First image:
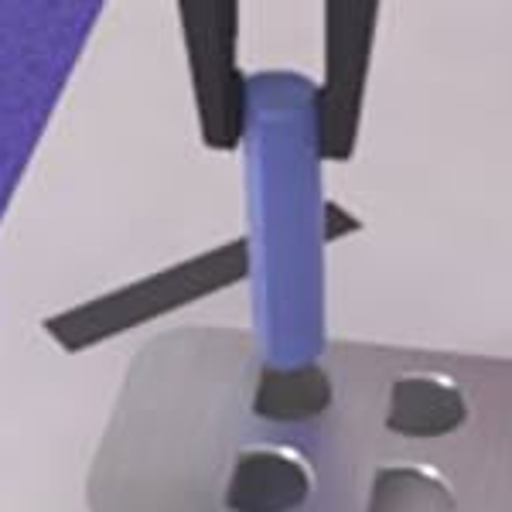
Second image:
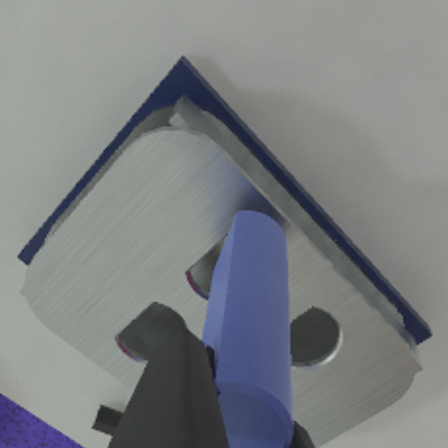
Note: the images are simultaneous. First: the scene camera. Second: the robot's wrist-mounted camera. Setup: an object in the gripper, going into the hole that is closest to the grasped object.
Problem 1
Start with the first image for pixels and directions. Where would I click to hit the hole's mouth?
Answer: (287, 389)
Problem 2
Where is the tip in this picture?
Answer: (284, 346)
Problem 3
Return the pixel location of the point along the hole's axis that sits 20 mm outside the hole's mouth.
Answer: (286, 324)
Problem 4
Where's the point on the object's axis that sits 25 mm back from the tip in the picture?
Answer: (281, 262)
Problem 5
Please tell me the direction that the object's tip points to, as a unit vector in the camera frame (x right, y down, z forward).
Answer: [0.05, 0.80, 0.60]
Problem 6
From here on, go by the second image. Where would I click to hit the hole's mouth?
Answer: (226, 268)
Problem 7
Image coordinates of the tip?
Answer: (246, 248)
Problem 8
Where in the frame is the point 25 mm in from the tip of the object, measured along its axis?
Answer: (242, 296)
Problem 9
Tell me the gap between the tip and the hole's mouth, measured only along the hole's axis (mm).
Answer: 5
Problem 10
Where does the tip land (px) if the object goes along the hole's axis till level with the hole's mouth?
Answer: (247, 239)
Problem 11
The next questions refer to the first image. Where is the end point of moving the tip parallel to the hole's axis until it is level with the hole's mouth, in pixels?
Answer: (284, 362)
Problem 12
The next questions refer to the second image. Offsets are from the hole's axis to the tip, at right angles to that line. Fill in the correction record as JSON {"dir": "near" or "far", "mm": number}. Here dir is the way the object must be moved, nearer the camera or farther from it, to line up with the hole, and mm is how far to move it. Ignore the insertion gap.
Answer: {"dir": "far", "mm": 9}
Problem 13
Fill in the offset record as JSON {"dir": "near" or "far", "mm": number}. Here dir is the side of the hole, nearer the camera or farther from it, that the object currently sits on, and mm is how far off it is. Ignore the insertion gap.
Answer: {"dir": "near", "mm": 9}
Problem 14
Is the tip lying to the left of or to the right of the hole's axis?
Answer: Right
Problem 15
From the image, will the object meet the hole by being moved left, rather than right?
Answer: Yes
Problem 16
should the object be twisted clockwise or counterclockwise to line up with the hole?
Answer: clockwise
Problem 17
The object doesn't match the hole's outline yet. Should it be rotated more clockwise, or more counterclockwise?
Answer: It should be rotated more clockwise.
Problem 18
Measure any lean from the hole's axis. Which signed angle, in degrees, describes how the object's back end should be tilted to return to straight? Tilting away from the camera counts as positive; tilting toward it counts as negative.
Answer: +2°
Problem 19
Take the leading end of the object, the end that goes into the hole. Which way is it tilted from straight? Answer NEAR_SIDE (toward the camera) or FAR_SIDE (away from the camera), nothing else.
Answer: FAR_SIDE
